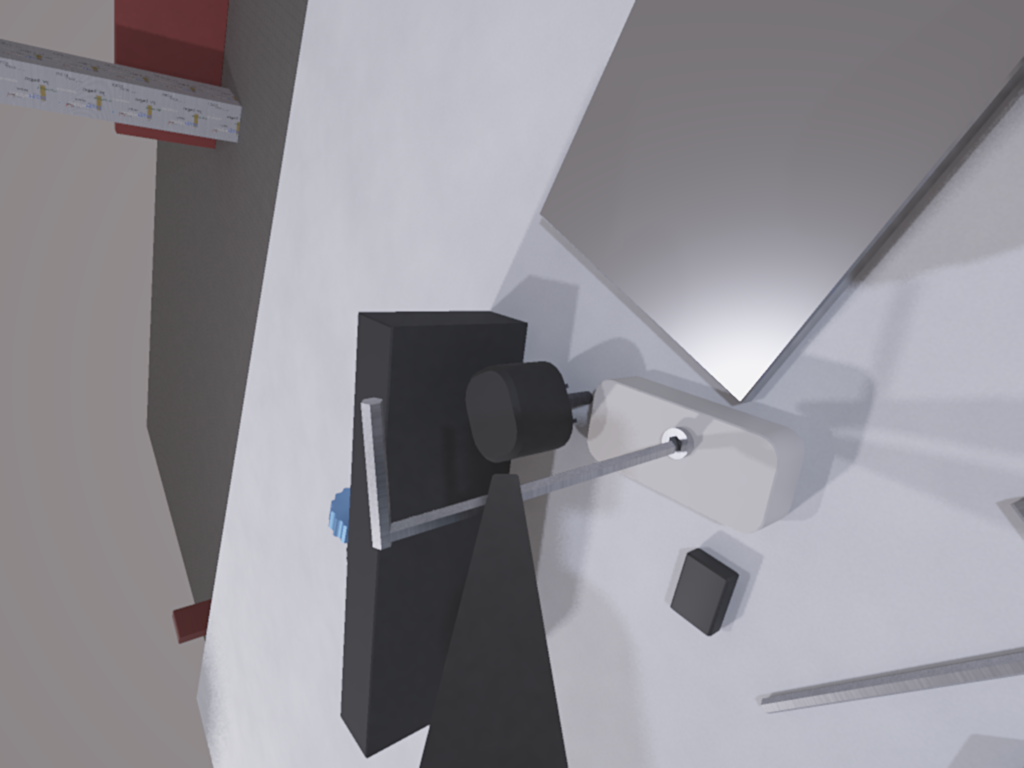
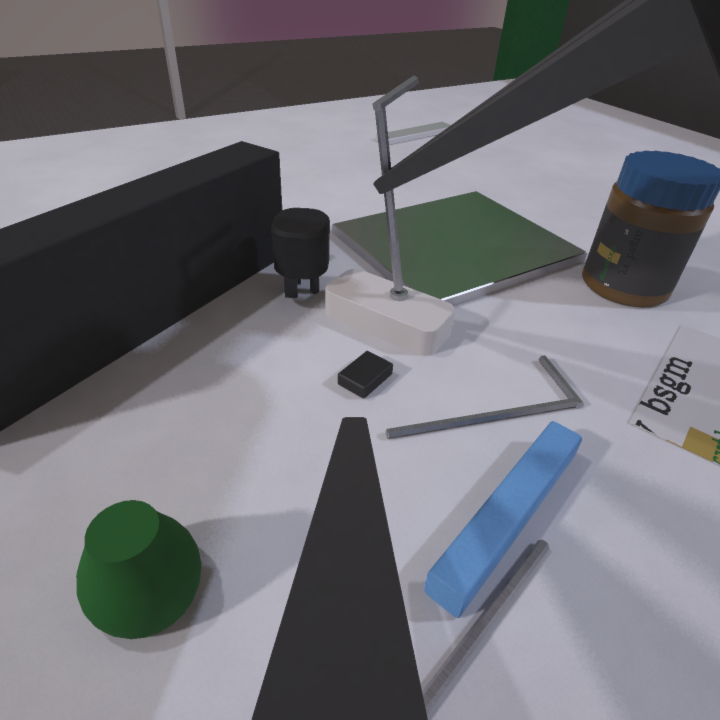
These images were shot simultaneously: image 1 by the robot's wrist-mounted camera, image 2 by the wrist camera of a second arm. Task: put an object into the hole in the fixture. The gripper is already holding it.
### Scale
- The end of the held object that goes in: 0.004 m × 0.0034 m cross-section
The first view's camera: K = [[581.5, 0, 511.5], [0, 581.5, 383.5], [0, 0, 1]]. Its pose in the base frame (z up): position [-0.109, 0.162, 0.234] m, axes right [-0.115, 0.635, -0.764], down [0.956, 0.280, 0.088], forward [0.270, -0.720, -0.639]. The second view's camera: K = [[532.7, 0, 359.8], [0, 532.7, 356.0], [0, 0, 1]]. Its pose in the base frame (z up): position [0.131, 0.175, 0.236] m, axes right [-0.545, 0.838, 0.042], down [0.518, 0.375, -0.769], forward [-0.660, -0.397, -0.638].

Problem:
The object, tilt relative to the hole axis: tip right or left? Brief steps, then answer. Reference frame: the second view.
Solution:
Tip at (398, 289)
50 mm back along its center line: (387, 185)
If it were straight, that would be at (409, 182)
The difference has a component of 21.4 px left
At about 2.51 px/mm, that's 21.4 / 2.51 = 8.5 mm
Its back end leans asin(8.5 / 50) = 10° that way, so its tip points right
So: right
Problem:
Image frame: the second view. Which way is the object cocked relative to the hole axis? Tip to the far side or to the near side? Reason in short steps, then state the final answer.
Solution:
If it were straight, the object would be seen about 58° from end-on
It's seen about 56° from end-on
Its back end leans 58 - 56 = 2° to the near side, so its tip points to the far side
So: far side
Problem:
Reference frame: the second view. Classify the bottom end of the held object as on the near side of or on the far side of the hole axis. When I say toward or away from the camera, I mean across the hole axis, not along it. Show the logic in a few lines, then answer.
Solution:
The second view: tip at (398, 289), hole at (399, 291)
The first view: tip at (671, 447), hole at (674, 443)
Let g be the gap along the axis, d the offset away from the second view's camera, and s the offset to the right in the second view
s ≈ -0.3 mm
In the second view it looks 1.0 mm out along the axis: 0.84 g + 0.54 d = 1.0
In the first view it looks 0.7 mm across the axis (down is positive): -0.99 d + 0.11 s = 0.7
Solving: g = 1.7 mm, d = -0.7 mm
So: near side
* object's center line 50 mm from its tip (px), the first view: (512, 495)
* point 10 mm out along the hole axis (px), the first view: (652, 449)
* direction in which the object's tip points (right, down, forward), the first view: [0.85, -0.16, 0.50]
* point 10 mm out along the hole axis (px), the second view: (401, 272)
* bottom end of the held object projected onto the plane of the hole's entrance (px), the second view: (398, 292)
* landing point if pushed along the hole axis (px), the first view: (674, 446)
